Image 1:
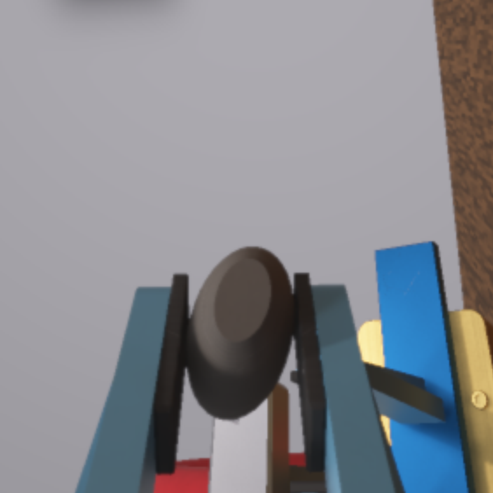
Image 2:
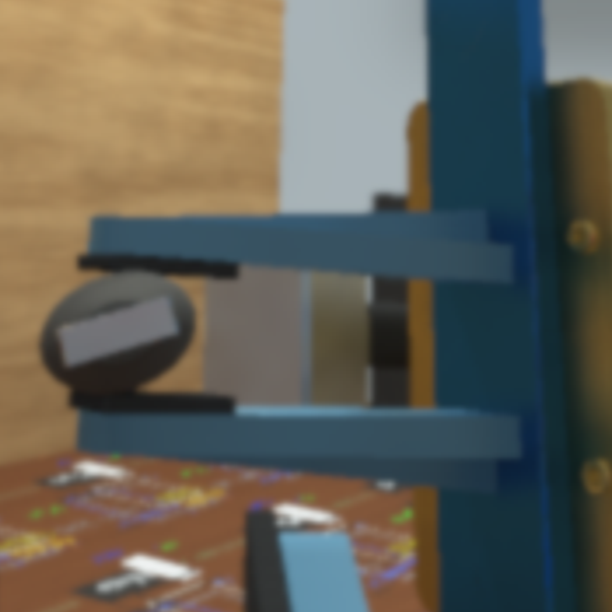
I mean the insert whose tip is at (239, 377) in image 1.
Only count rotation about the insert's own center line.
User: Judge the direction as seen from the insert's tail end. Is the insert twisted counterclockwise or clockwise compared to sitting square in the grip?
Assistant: Clockwise

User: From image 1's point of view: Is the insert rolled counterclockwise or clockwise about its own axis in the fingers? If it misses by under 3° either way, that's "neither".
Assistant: Clockwise
